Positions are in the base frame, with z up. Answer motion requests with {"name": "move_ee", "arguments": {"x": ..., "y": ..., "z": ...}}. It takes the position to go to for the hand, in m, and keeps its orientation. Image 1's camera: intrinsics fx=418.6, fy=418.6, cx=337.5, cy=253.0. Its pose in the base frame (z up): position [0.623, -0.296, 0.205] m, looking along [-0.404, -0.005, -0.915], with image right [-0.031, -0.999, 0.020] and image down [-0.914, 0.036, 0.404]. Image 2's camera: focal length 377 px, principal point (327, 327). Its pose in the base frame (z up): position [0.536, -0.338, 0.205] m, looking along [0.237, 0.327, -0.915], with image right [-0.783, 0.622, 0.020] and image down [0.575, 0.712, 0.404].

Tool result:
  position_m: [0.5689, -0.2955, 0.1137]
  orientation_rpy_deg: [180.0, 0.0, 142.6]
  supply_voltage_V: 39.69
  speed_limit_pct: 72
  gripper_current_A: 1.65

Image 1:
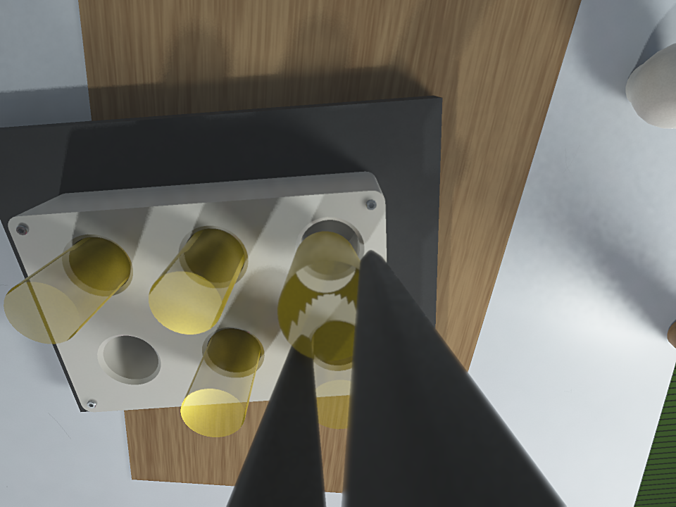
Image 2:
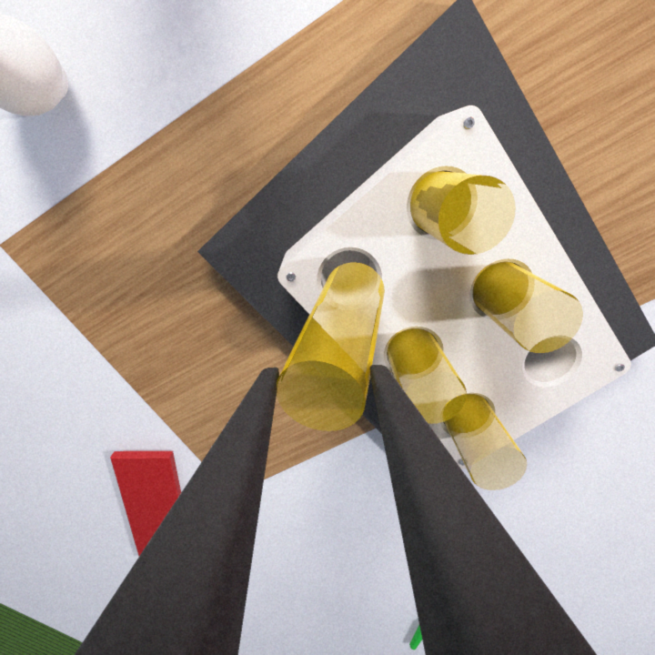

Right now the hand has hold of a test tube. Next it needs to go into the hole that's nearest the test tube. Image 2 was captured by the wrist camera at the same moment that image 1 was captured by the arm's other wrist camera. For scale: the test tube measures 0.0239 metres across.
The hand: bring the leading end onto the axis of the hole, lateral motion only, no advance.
{"name": "move_ee", "arguments": {"x": 0.5696, "y": -0.2973, "z": 0.1137}}
